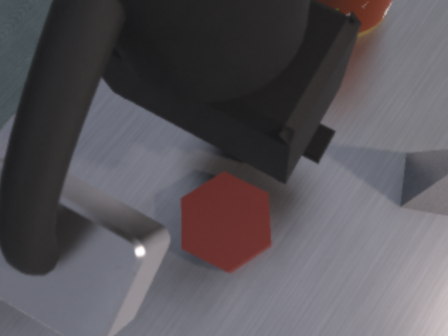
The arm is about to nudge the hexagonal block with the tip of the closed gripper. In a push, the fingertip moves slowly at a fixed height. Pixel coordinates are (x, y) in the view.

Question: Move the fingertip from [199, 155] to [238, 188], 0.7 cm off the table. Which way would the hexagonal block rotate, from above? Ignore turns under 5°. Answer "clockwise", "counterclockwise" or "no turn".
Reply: clockwise
